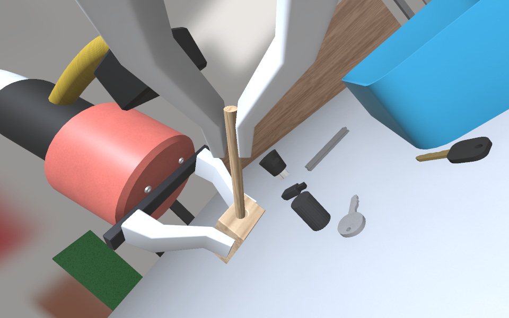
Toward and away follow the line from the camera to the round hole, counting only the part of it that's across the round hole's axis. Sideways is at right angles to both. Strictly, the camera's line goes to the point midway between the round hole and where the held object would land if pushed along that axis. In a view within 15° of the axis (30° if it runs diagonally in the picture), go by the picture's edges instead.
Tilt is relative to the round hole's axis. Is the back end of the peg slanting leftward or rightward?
It slants leftward.

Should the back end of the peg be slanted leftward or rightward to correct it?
It should be slanted rightward.

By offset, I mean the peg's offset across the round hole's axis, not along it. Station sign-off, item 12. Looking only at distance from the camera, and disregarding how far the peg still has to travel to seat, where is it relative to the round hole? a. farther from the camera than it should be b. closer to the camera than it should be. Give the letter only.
b
